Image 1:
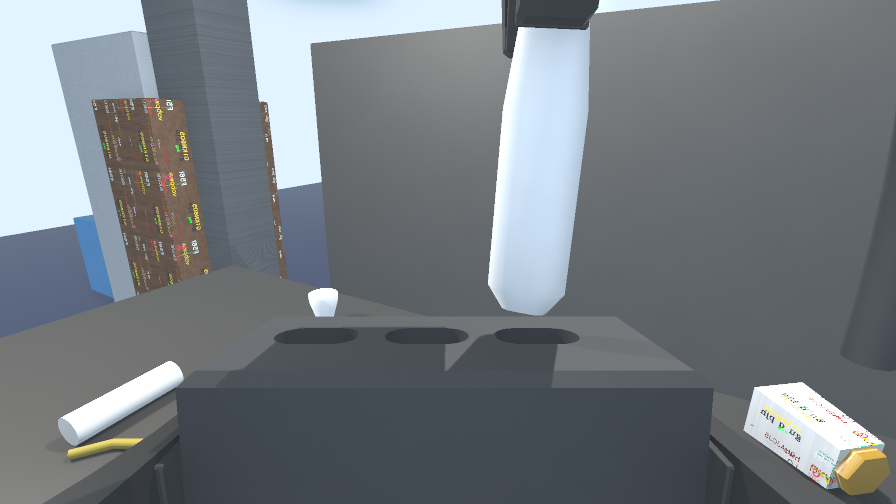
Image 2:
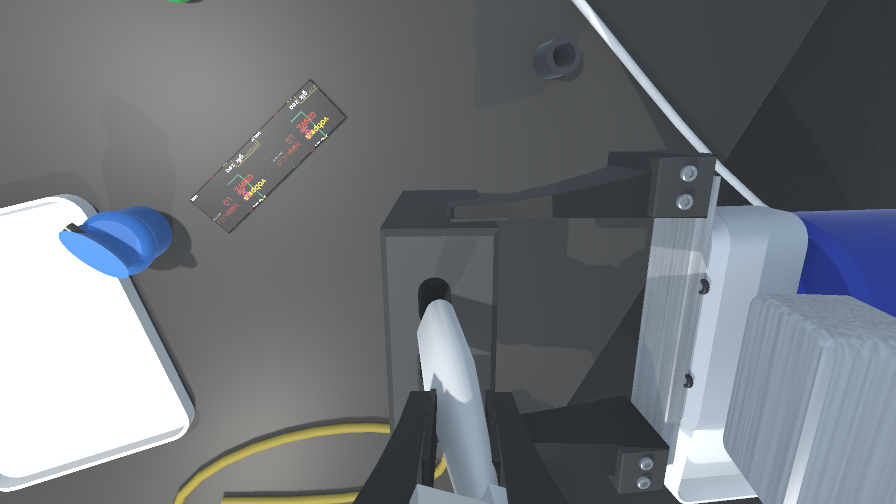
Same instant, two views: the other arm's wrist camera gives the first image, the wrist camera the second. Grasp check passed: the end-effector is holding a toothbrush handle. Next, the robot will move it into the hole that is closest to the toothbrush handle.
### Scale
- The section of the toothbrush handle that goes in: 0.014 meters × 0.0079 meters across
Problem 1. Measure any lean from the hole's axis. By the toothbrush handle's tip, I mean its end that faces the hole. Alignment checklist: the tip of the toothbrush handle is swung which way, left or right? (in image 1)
left

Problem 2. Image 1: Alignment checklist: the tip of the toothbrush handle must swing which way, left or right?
right

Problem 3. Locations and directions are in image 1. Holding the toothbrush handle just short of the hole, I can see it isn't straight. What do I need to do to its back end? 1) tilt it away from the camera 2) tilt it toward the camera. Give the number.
1

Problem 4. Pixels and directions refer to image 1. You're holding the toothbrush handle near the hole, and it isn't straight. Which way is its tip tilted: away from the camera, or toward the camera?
away

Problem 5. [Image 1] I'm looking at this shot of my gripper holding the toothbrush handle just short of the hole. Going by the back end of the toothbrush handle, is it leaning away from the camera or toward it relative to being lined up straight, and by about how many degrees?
Toward the camera, 5°

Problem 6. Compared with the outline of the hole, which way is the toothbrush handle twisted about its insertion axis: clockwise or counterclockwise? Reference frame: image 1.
It's twisted clockwise.

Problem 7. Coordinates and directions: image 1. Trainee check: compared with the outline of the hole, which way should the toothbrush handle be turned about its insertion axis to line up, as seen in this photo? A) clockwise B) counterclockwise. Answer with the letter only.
B

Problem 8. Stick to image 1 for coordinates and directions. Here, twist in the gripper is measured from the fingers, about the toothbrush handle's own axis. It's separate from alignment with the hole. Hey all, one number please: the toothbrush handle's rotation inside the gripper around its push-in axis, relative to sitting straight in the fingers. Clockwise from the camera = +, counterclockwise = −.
23°

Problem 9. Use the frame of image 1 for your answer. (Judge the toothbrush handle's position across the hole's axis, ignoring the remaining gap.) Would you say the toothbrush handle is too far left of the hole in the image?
Yes

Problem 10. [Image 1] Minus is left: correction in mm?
2 mm
